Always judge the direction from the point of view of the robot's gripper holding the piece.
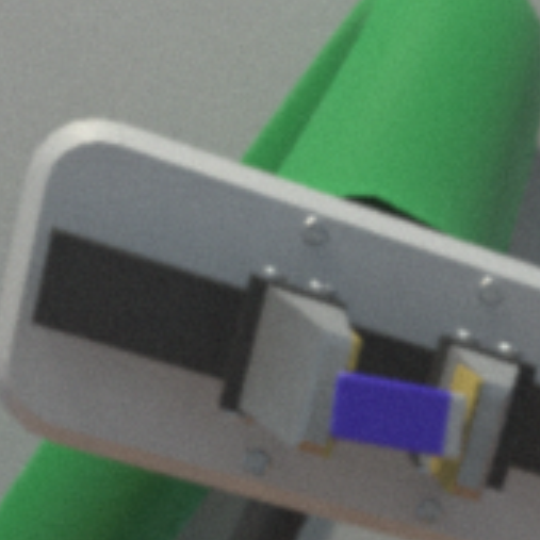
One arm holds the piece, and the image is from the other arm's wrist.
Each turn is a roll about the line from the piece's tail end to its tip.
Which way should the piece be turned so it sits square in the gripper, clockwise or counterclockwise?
Counterclockwise
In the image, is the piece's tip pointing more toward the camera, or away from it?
Toward
